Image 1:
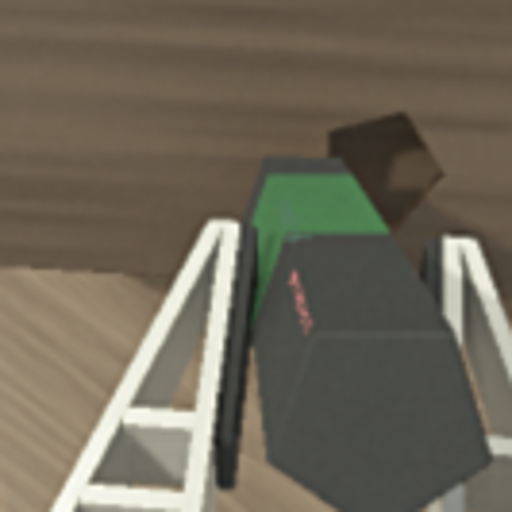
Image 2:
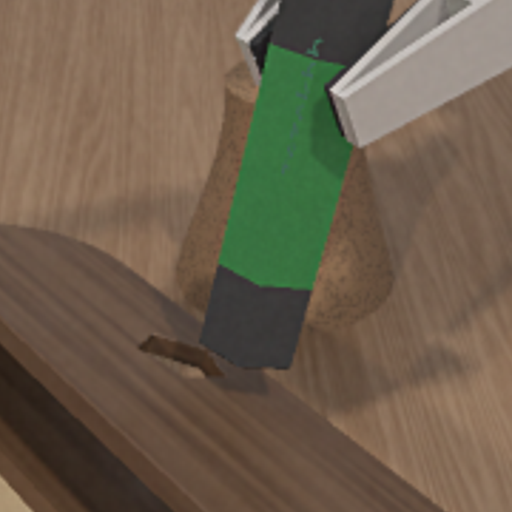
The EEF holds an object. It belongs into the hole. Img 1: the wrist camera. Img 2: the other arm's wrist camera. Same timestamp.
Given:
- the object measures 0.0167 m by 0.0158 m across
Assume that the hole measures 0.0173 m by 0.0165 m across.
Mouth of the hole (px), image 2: (181, 356)
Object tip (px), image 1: (300, 207)
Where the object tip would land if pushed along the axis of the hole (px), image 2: (233, 385)
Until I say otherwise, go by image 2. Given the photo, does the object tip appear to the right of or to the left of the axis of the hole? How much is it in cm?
Right, 1.06 cm
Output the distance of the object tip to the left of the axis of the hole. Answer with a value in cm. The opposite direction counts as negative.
-1.06
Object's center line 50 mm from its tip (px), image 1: (336, 305)
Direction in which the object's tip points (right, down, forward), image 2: [-0.21, 0.85, 0.48]
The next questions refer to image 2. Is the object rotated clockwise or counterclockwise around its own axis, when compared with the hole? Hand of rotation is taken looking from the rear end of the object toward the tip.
Clockwise
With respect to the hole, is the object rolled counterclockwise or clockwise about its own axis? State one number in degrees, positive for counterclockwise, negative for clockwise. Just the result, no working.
-16
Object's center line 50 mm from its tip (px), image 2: (324, 54)
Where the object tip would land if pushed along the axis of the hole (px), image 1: (301, 193)
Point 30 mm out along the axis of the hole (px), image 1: (392, 239)
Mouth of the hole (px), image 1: (379, 171)
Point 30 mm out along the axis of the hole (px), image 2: (241, 199)
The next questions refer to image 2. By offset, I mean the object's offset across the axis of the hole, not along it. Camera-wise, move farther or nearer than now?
Farther
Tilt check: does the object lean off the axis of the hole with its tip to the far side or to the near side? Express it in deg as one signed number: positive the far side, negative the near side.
2
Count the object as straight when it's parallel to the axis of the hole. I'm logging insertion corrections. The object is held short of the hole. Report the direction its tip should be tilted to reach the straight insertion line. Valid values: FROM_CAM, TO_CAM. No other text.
TO_CAM
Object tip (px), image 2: (246, 352)
